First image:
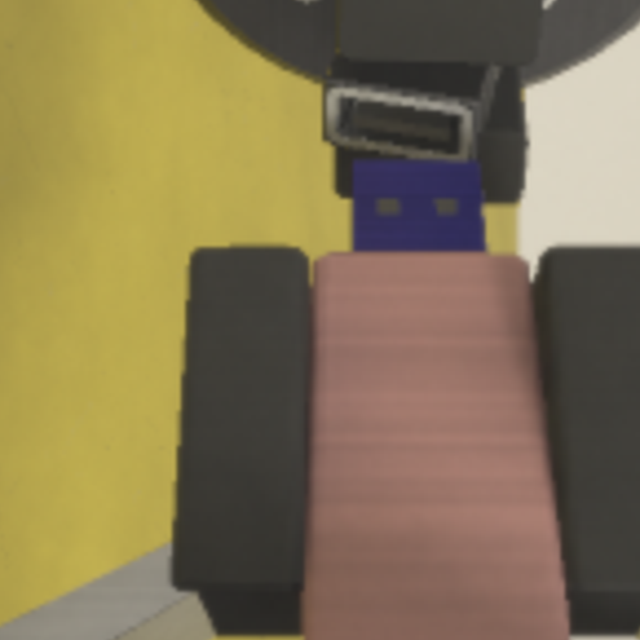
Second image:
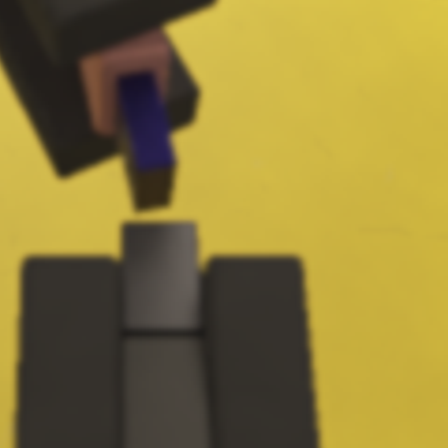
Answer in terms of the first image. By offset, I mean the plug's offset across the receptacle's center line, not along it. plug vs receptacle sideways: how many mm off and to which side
2.9 mm, right
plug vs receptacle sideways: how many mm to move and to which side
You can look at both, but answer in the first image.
2.9 mm, left
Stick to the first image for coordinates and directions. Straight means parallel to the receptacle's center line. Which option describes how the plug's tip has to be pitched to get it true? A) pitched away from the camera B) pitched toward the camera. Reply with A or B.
A
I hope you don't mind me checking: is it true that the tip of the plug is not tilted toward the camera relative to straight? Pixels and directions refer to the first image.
No
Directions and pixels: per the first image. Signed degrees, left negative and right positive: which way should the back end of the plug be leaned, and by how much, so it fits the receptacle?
-16°
